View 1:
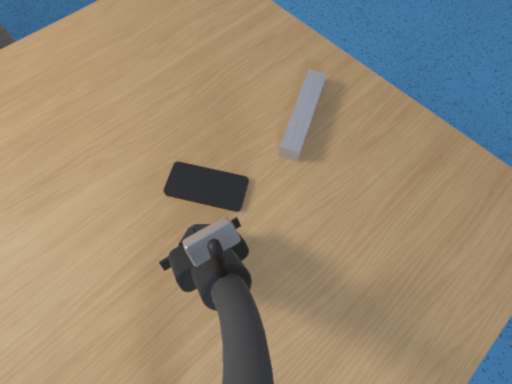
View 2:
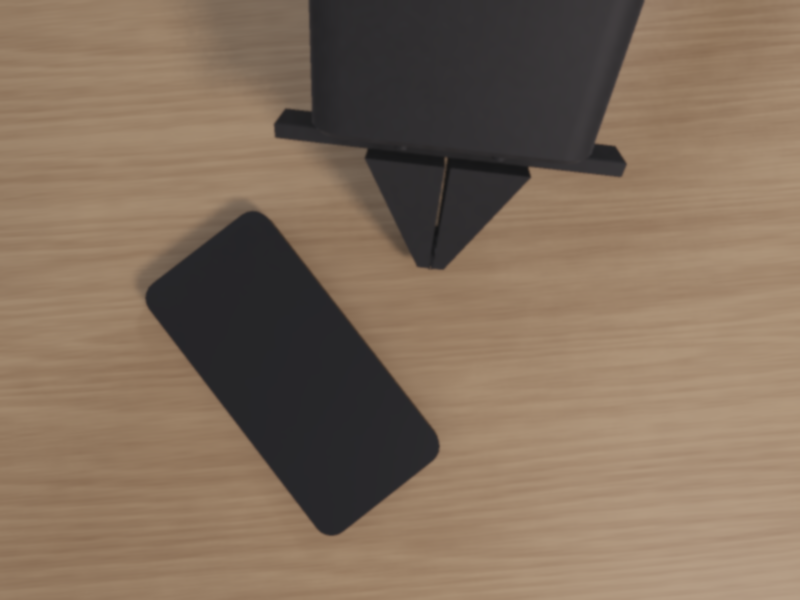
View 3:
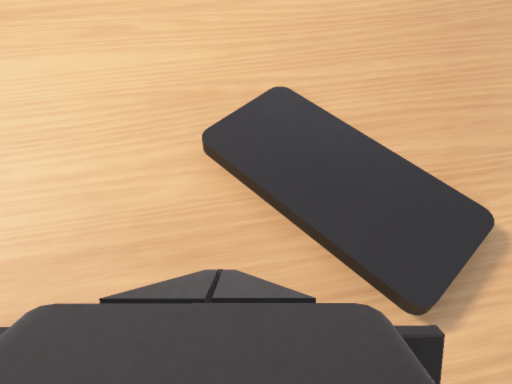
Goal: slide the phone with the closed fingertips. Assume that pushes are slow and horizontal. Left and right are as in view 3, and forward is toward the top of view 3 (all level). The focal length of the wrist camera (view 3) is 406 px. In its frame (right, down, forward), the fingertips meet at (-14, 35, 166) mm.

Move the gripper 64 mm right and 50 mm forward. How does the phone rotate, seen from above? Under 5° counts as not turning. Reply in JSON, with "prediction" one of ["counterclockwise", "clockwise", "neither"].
{"prediction": "counterclockwise"}
